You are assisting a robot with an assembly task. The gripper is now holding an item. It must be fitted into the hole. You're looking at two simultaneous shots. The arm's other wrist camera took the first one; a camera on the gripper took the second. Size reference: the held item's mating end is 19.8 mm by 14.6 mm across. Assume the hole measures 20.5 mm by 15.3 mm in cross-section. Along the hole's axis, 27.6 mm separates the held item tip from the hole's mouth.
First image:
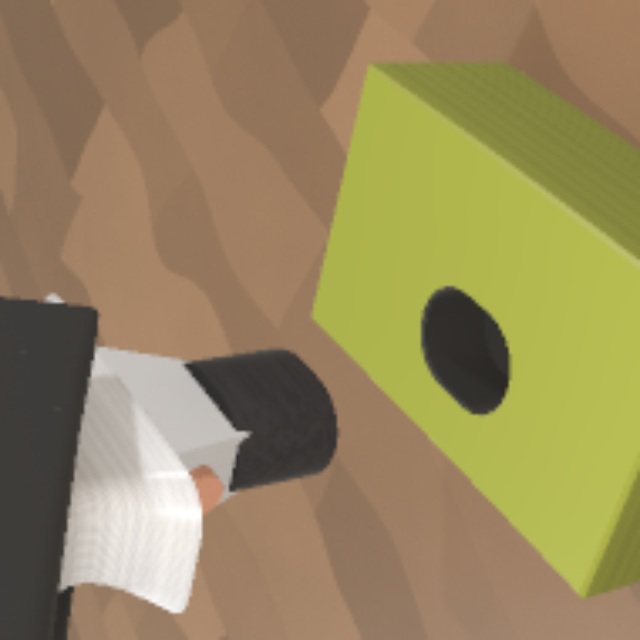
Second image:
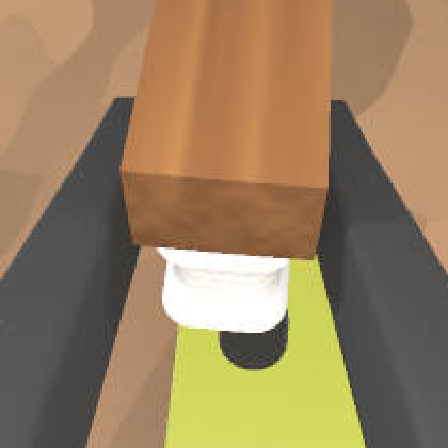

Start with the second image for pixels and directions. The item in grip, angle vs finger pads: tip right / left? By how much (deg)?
0°
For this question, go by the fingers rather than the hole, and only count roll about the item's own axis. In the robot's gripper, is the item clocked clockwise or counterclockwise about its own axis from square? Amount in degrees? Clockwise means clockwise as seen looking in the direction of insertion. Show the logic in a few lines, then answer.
Across its tip, its midline runs from (199,274) to (266,280)
Square in the fingers, that would run from (199,277) to (266,278)
So it's rolled about 5° clockwise
Answer: Clockwise, 5°
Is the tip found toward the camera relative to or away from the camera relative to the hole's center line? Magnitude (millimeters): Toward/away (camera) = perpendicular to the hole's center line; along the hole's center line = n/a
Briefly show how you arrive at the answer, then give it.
The second image: tip at (232,277), hole at (254,328)
The first image: tip at (300,410), hole at (463,350)
Let g be the gap along the axis, d the offset away from the second image's camera, and s the offset to the right in the second image
s ≈ -5.3 mm
In the second image it looks 10.2 mm out along the axis: 0.39 g + 0.92 d + 0.03 s = 10.2
In the first image it looks 23.4 mm out along the axis: 0.78 g + 0.49 d - 0.38 s = 23.4
Solving: g = 27.7 mm, d = -0.5 mm
Answer: Toward, 0.5 mm
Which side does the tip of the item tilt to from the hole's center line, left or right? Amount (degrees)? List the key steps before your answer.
Tip at (232,277)
50 mm back along its center line: (236,136)
If it were straight, that would be at (236,136)
The difference has a component of 0.0 px right
At about 6.29 px/mm, that's 0.0 / 6.29 = 0.0 mm
Its back end leans asin(0.0 / 50) = 0° that way
Answer: 0°
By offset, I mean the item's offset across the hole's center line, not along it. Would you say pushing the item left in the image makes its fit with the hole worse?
Yes
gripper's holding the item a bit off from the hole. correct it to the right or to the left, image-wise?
to the right
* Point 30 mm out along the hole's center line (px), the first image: (290,378)
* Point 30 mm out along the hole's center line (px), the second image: (258,271)
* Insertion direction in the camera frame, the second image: [-0.03, 0.67, 0.74]
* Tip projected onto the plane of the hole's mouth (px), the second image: (231,329)
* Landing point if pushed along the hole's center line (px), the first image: (457,382)
